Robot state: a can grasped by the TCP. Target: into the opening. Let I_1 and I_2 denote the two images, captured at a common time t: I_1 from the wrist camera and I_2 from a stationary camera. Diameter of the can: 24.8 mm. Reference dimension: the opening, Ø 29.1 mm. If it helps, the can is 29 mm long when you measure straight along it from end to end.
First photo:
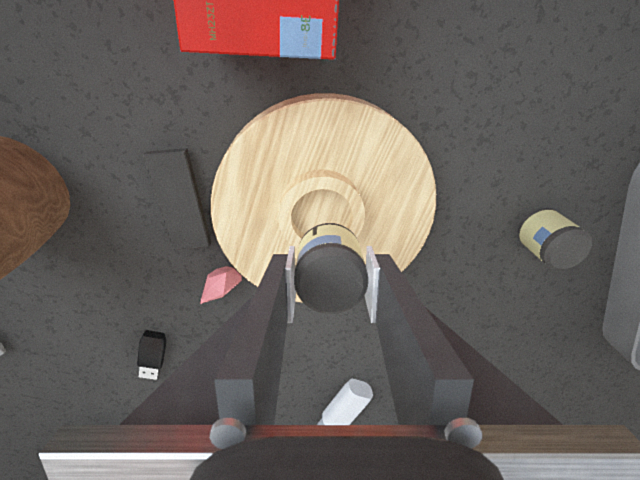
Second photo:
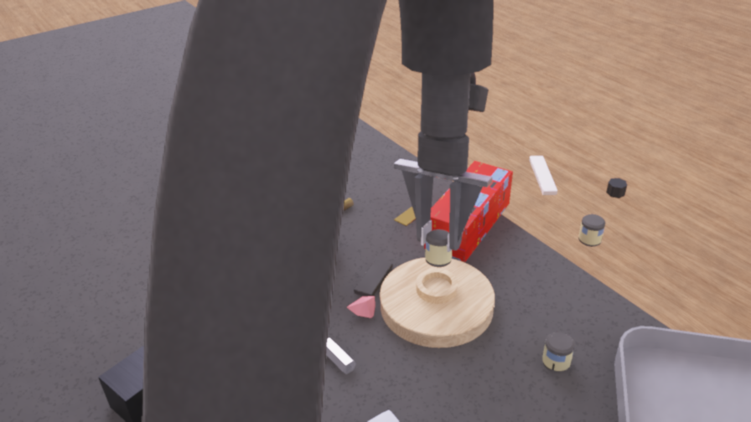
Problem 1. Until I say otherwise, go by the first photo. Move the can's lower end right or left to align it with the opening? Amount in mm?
1 mm left
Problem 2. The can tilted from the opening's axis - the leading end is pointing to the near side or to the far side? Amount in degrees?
10° to the far side
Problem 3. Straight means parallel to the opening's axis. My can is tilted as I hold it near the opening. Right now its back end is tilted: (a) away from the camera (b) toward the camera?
b
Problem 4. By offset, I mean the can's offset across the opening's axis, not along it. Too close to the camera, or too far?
Too far.
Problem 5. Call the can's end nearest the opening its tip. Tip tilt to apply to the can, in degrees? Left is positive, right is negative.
+2°
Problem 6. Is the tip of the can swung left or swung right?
It's swung right.
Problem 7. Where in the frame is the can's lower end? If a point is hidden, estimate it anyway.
(329, 250)
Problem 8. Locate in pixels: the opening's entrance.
(321, 218)
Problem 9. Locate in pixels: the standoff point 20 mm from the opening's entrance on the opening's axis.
(325, 239)
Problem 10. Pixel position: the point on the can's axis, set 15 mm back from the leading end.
(330, 266)
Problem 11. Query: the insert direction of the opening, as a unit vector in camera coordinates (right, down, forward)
[-0.07, -0.50, 0.86]
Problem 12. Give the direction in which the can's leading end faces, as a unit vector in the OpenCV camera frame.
[0.00, -0.35, 0.94]
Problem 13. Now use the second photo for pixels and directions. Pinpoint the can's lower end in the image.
(438, 261)
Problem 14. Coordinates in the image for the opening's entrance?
(436, 281)
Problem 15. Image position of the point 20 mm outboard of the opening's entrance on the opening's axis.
(437, 266)
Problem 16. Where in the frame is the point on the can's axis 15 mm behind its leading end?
(438, 248)
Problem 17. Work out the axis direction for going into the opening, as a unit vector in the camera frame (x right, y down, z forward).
[0.02, 0.81, 0.59]
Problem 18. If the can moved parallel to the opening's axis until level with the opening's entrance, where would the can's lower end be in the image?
(437, 282)
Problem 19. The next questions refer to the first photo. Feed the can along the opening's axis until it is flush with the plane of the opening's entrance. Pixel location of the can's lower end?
(323, 220)
